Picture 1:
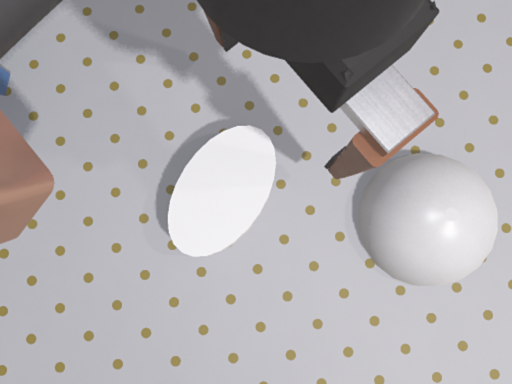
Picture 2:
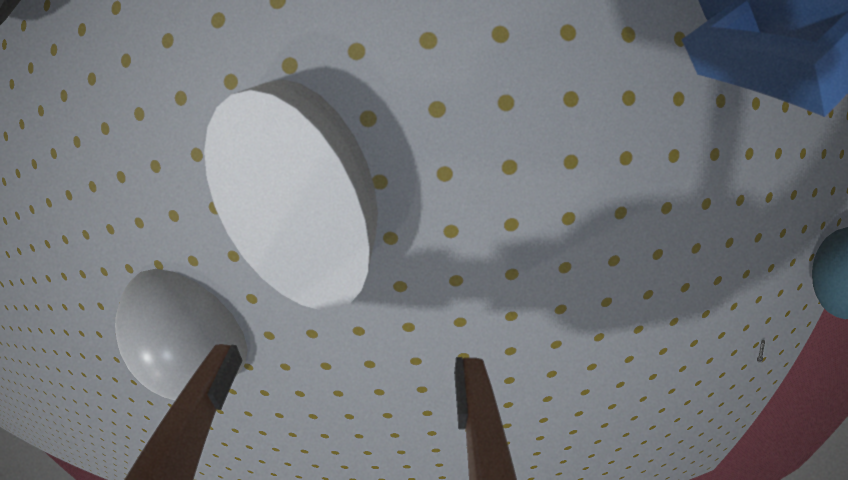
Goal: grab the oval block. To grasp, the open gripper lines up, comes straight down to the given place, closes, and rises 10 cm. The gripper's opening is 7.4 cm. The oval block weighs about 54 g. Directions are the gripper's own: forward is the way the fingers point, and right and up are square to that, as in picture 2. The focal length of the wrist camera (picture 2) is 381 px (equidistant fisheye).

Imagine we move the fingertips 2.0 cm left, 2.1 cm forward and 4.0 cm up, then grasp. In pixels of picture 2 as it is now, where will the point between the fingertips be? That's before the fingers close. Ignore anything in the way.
(278, 222)

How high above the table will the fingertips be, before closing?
1.4 cm

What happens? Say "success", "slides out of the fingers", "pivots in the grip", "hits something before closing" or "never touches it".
success
